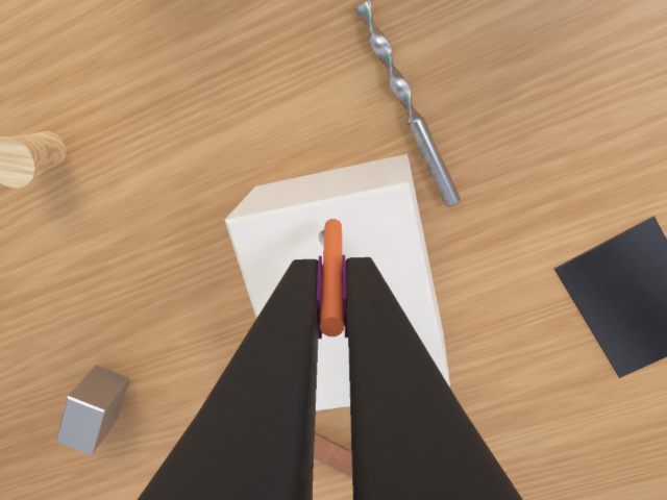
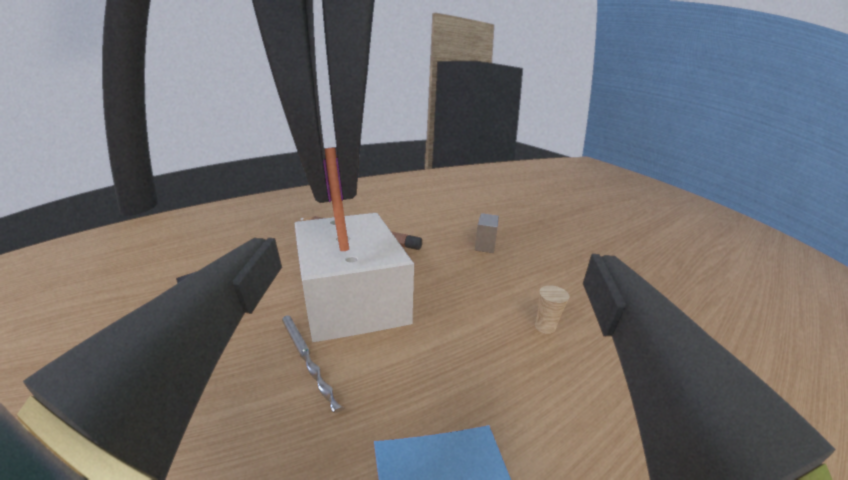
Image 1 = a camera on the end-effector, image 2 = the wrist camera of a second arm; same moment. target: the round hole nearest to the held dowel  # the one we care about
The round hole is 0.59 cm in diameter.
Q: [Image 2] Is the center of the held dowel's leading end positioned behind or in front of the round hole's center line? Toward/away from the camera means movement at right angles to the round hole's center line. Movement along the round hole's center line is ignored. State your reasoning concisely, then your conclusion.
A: Image 2: tip at [344, 249], round hole at [351, 259]
Image 1: tip at [333, 226], round hole at [328, 238]
Let g be the gap along the axis, d the offset away from image 2's camera, and s the offset to the right in image 2
s ≈ -3.0 mm
In image 2 it looks 4.7 mm out along the axis: 0.88 g + 0.48 d = 4.7
In image 1 it looks -3.6 mm out along the axis: 0.36 g + 0.86 d + 0.36 s = -3.6
Solving: g = 9.0 mm, d = -6.7 mm
So: in front
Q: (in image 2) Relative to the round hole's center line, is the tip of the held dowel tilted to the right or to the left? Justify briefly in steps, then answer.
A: Tip at [344, 249]
30 mm back along its center line: [335, 187]
If it were straight, that would be at [341, 188]
The difference has a component of 6.6 px to the left
At about 2.24 px/mm, that's 6.6 / 2.24 = 2.9 mm
Its back end leans asin(2.9 / 30) = 6° that way, so its tip points to the right
So: right
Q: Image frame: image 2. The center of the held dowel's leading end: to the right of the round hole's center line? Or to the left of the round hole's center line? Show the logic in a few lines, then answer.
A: Tip at [344, 249], round hole at [351, 259]
Gap along the axis ≈ 9.0 mm
Pushed straight in, it lands at [345, 266]
Its miss has a component of 6.1 px to the left
Scale that way ≈ 2.02 px/mm
Offset = 6.1 / 2.02 = 3.0 mm
So: left
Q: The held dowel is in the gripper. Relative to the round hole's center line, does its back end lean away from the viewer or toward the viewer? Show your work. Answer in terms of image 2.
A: If it were straight, the held dowel would be seen about 63° from end-on
It's seen about 70° from end-on
Its back end leans 70 - 63 = 7° away from the viewer, so its tip points toward the viewer
So: away
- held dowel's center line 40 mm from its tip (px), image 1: [332, 305]
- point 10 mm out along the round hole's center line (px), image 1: [324, 251]
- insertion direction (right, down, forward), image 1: [0.10, -0.37, 0.93]
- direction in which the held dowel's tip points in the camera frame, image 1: [-0.01, -0.46, 0.89]
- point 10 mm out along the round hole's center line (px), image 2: [350, 241]
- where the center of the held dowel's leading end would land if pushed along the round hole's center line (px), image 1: [336, 216]
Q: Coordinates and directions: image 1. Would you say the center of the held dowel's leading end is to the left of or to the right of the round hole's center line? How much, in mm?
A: right, 0.2 mm
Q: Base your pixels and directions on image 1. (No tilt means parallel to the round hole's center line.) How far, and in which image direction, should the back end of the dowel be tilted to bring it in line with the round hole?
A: 8° to the left
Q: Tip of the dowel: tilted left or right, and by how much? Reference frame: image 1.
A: Left by 8°
